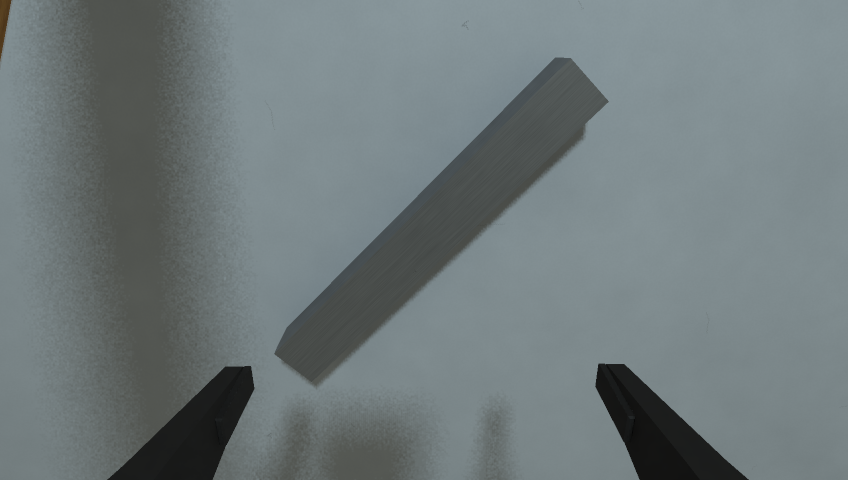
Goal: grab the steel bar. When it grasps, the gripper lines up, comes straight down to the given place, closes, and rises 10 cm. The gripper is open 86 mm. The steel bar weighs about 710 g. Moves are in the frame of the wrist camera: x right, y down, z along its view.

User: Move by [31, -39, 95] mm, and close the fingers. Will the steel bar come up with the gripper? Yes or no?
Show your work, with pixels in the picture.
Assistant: Open fingertips: [396, 228] and [592, 226]
Their height above the table: 11 mm
Way in: a finger hits the steel bar at [393, 233].
Answer: No
